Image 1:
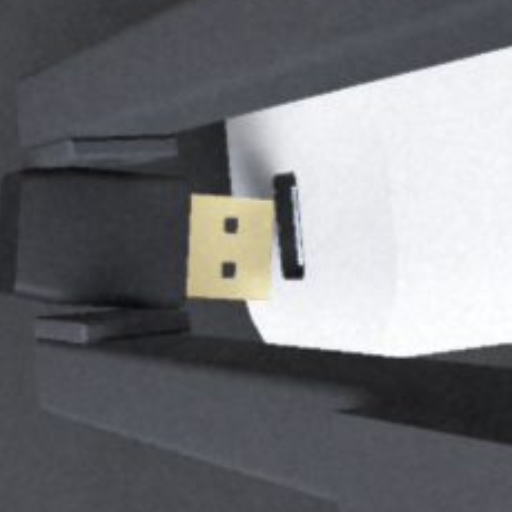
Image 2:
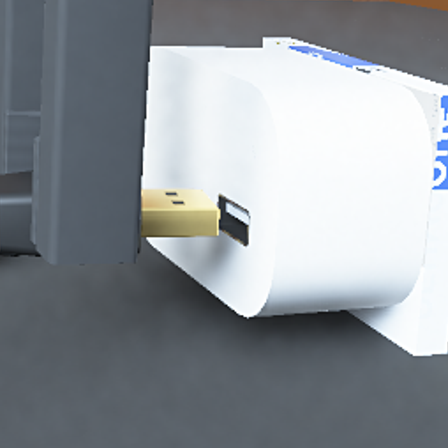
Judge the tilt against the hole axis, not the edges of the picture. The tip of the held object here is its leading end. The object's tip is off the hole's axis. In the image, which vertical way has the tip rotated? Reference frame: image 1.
Down
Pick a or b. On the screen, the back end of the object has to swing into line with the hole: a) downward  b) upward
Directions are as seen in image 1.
a
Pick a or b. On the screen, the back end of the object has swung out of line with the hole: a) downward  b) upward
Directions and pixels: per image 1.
b
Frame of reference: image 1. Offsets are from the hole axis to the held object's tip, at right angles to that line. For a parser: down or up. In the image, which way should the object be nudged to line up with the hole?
up
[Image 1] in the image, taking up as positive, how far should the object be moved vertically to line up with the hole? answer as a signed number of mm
+3 mm
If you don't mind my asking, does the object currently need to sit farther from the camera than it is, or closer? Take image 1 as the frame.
farther
